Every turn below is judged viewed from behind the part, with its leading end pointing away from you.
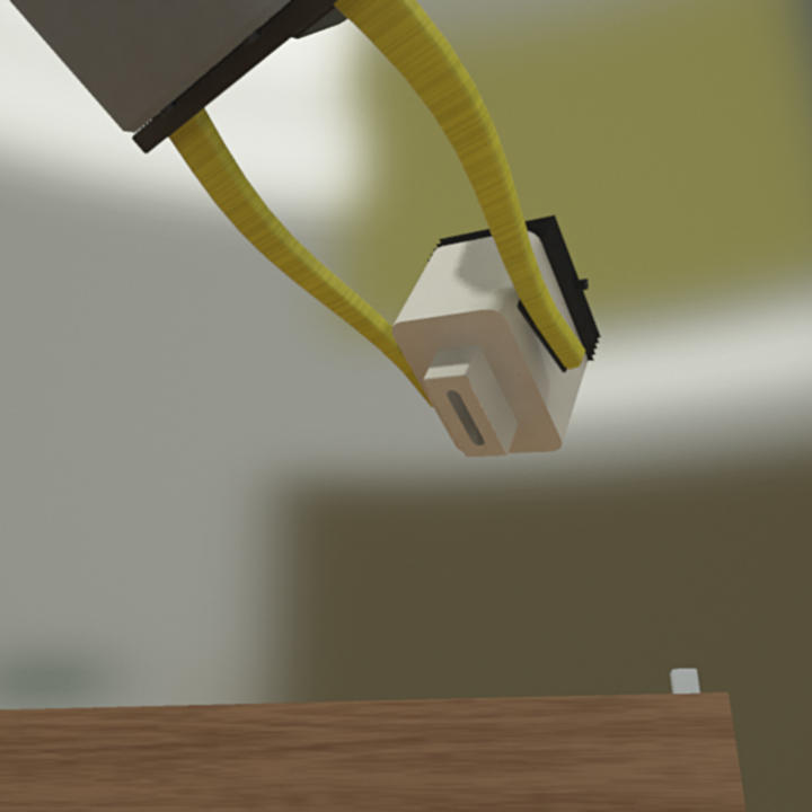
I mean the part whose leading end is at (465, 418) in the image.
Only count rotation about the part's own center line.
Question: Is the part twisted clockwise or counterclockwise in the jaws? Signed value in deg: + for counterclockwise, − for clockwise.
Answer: 12.2

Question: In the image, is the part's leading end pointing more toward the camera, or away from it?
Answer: Toward
